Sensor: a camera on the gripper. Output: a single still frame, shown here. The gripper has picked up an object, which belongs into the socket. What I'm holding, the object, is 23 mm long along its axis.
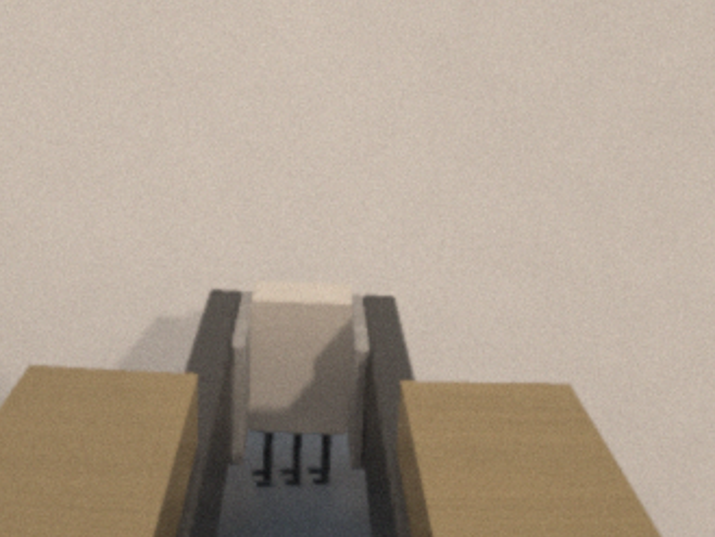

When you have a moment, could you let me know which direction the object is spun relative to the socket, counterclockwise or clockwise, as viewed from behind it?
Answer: Clockwise
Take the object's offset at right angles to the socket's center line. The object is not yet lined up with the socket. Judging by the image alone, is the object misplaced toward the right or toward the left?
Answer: Toward the right
